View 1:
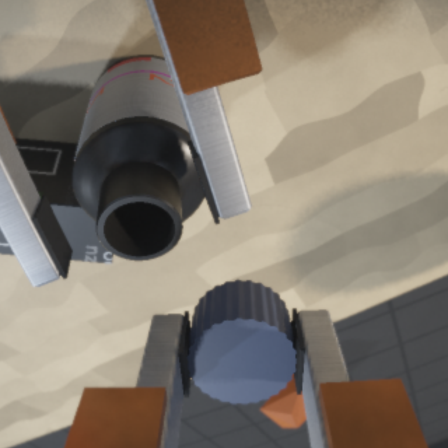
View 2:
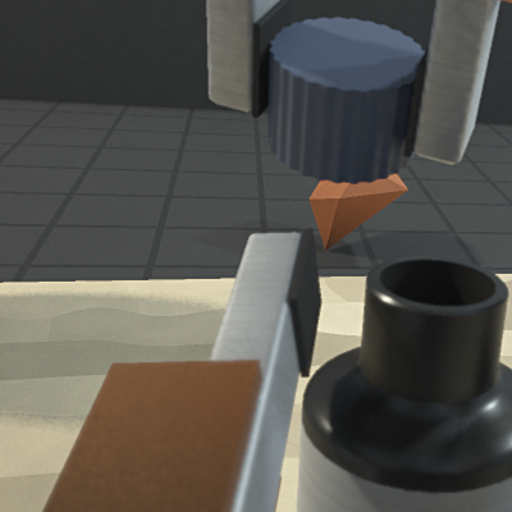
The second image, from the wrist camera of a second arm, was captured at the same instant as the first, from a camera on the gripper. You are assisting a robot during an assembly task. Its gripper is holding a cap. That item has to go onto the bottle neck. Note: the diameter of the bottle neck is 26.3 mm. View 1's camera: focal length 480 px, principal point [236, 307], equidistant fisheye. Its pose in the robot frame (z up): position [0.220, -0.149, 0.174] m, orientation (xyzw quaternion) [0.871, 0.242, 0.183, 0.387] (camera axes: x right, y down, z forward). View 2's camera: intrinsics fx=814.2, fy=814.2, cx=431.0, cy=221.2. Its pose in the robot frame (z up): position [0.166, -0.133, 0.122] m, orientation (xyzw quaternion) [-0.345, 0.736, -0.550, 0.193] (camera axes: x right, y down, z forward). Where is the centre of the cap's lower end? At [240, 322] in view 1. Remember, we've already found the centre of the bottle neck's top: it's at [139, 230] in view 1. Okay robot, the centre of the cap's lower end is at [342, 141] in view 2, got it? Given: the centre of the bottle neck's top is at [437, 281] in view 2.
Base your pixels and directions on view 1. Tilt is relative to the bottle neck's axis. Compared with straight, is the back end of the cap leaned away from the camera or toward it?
Toward the camera
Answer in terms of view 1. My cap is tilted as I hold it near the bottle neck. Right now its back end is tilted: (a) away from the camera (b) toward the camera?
b
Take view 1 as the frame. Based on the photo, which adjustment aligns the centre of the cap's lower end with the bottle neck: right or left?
Left
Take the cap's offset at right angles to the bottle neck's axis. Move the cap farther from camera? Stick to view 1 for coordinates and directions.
No
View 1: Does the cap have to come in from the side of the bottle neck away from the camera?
Yes
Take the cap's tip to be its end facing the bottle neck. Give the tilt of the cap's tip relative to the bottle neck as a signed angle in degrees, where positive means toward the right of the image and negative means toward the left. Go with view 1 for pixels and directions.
+7°
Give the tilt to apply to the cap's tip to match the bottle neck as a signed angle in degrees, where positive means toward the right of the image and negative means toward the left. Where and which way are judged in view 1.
-7°
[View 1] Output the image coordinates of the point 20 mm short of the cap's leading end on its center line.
[242, 361]
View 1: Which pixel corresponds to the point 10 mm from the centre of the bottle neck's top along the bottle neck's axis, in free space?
[138, 253]
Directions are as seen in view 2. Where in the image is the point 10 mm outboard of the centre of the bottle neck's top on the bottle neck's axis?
[443, 230]
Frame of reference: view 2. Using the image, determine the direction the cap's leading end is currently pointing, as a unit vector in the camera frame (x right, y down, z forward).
[-0.14, 0.78, 0.61]
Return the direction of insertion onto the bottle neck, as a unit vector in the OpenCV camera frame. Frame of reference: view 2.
[-0.10, 0.94, 0.32]
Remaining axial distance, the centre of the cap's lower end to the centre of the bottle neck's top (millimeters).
16.4 mm
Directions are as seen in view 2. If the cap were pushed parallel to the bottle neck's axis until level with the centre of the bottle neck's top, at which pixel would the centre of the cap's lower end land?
[337, 213]
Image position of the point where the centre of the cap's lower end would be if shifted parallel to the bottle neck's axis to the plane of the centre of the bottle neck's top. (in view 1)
[234, 284]
